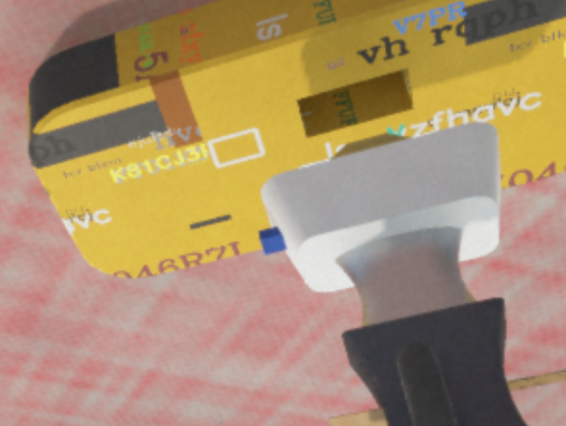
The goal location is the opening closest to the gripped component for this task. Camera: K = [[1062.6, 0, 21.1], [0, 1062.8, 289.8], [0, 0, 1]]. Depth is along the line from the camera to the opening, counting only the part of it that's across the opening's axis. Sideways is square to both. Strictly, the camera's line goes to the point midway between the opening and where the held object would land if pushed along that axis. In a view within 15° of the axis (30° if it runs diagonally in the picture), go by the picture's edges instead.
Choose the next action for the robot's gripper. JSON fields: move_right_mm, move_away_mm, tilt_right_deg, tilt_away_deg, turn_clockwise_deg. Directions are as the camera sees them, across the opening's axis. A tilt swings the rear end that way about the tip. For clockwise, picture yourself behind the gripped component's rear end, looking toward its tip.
{"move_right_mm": 0.0, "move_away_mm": 0.0, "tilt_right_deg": 0, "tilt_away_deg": 0, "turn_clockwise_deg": 0}
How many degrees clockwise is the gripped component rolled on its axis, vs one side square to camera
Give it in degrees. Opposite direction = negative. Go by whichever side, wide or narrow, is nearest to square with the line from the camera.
3
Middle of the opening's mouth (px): (355, 104)
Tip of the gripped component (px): (367, 144)
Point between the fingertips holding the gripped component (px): (418, 377)
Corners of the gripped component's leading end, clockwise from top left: (346, 143), (386, 132), (388, 145), (348, 155)
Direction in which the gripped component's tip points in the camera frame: [-0.01, -0.79, 0.62]
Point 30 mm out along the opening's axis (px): (406, 275)
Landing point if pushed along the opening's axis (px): (355, 104)
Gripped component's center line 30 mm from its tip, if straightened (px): (422, 328)
